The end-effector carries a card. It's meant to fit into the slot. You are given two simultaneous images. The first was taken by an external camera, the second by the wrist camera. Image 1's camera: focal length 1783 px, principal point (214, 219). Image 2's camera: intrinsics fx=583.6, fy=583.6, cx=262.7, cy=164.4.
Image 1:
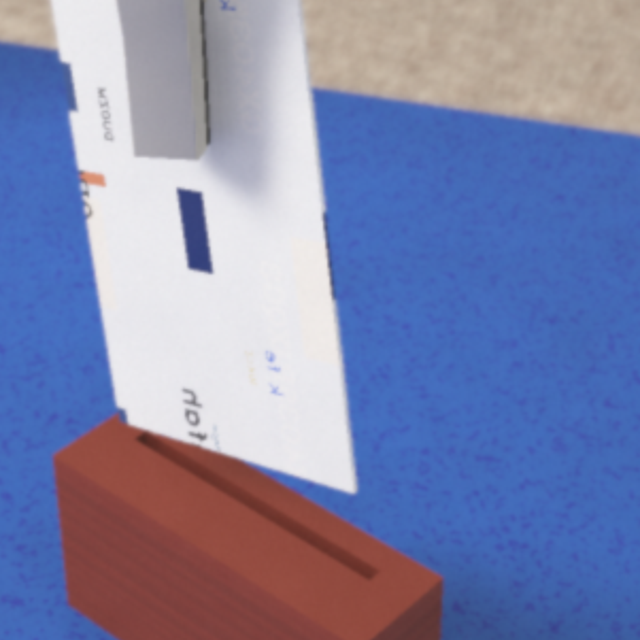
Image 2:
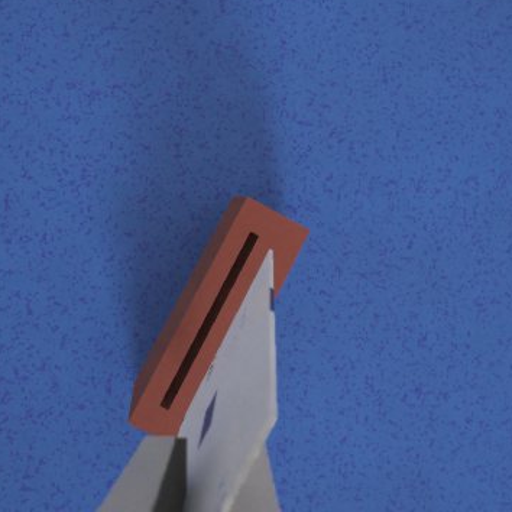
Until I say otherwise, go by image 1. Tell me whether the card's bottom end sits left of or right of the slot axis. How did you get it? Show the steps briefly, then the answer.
Tip at (231, 455), slot at (251, 501)
Gap along the axis ≈ 12.9 mm
Pushed straight in, it lands at (233, 512)
Its miss has a component of 17.9 px left
Scale that way ≈ 5.7 px/mm
Offset = 17.9 / 5.7 = 3.1 mm
Answer: left
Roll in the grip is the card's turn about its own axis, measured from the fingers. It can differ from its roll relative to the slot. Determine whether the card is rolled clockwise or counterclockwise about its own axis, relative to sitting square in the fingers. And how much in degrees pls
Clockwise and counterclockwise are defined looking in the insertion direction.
clockwise, 27°
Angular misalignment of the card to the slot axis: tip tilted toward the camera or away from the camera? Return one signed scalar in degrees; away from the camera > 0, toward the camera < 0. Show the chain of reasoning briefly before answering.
Tip at (231, 455)
50 mm back along its center line: (193, 180)
If it were straight, that would be at (223, 206)
The difference has a component of 34.4 px away from the camera
At about 3.26 px/mm, that's 34.4 / 3.26 = 10.6 mm
Its tail end leans asin(10.6 / 50) = 12° that way, so its tip points toward the camera
Answer: -12
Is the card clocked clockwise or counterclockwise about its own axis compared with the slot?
counterclockwise
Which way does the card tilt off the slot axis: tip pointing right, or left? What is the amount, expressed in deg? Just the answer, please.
right, 5°
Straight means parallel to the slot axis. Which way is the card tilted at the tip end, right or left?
Right
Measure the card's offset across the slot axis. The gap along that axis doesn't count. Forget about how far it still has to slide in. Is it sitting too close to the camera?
Yes
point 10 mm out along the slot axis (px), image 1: (250, 457)
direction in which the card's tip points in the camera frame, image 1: [0.13, 0.93, 0.34]
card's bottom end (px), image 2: (226, 336)
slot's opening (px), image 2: (210, 318)
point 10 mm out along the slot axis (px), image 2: (213, 326)
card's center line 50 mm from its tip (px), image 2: (207, 439)
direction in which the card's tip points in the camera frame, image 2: [0.01, -0.09, 1.00]
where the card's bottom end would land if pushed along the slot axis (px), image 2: (222, 326)
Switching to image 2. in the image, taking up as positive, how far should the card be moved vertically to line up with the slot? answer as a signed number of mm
+2.3 mm
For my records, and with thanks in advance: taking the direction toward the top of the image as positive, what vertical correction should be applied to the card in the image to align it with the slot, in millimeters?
+2.3 mm
